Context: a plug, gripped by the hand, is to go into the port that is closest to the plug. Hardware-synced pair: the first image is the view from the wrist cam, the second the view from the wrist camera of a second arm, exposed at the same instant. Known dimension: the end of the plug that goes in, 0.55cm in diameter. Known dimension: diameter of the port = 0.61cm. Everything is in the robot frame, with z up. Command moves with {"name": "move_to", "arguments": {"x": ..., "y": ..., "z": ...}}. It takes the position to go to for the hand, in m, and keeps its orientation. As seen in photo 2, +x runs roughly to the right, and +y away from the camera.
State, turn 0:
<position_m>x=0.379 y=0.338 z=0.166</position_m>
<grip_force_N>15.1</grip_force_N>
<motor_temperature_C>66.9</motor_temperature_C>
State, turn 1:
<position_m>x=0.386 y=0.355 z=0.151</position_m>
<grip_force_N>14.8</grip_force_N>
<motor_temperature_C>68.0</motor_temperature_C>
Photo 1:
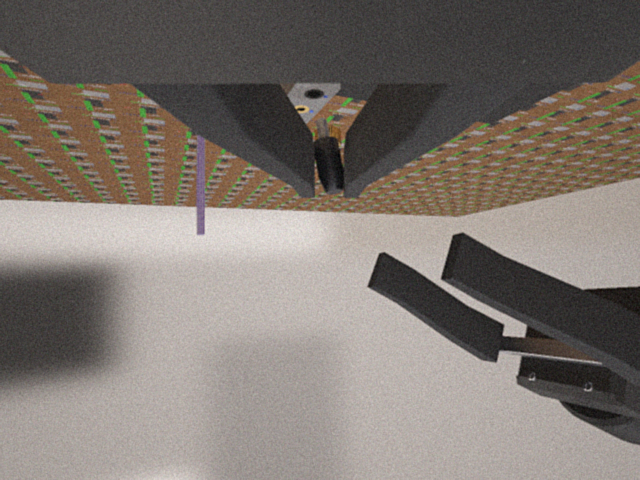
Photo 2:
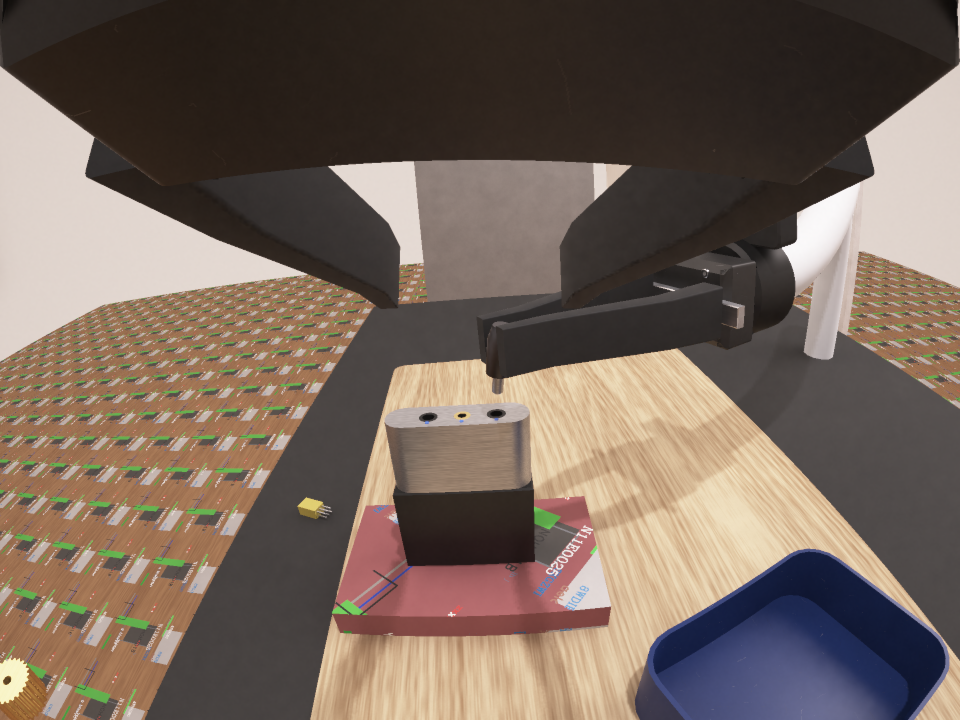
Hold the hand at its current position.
{"name": "move_to", "arguments": {"x": 0.386, "y": 0.355, "z": 0.151}}

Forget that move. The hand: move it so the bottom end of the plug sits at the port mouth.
{"name": "move_to", "arguments": {"x": 0.385, "y": 0.358, "z": 0.138}}

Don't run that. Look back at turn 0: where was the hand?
x=0.379 y=0.338 z=0.166
